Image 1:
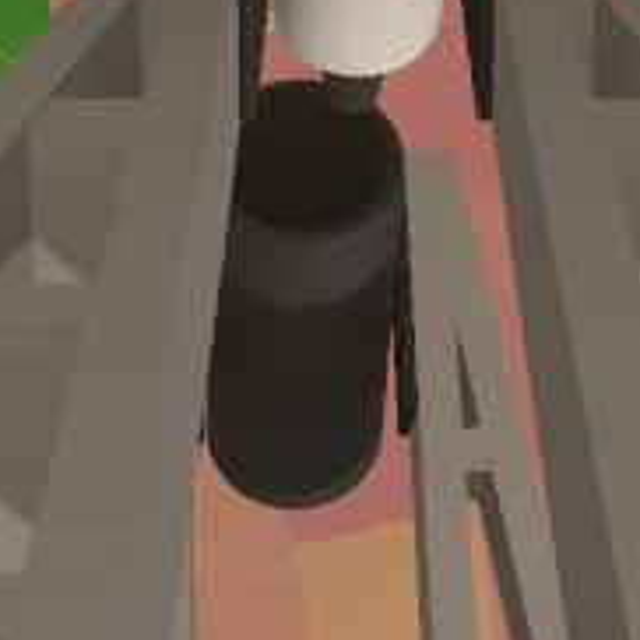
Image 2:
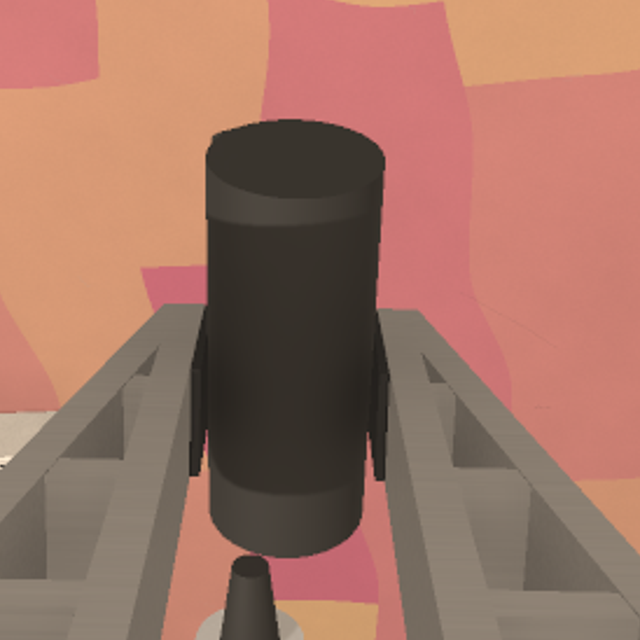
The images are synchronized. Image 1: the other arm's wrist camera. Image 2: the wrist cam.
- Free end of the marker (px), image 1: [351, 91]
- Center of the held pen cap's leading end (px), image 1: [301, 157]
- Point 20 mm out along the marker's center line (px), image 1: [344, 226]
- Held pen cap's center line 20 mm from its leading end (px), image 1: [298, 295]
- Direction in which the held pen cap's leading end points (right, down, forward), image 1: [0.04, -0.72, -0.69]
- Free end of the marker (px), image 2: [250, 566]
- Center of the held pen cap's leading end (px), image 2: [285, 507]
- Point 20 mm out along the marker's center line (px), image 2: [251, 416]
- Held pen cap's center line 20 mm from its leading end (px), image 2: [290, 356]
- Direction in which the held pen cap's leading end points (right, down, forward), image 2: [-0.03, 0.85, 0.53]
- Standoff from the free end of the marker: 9 mm
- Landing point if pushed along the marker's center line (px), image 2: [284, 569]
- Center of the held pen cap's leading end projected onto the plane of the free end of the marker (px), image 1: [303, 97]
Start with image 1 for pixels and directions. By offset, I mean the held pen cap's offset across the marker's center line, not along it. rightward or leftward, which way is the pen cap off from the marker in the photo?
leftward
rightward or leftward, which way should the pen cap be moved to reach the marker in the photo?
rightward
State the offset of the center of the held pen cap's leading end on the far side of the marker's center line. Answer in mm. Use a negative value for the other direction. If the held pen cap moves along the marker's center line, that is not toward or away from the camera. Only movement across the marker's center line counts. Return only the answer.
-1
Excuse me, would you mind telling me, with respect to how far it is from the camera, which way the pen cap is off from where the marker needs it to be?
Too near the camera
